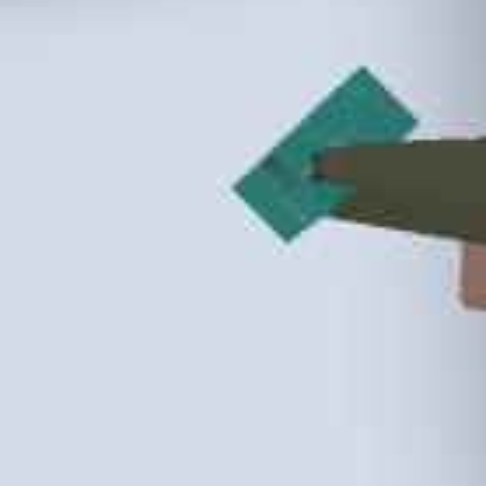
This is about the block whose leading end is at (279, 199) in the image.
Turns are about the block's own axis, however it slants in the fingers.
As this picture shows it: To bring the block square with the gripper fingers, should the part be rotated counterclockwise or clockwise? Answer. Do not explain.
Clockwise
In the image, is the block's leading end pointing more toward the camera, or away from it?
Toward
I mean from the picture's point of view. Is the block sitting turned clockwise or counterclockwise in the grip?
Counterclockwise
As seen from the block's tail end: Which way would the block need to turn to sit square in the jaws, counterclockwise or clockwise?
Counterclockwise
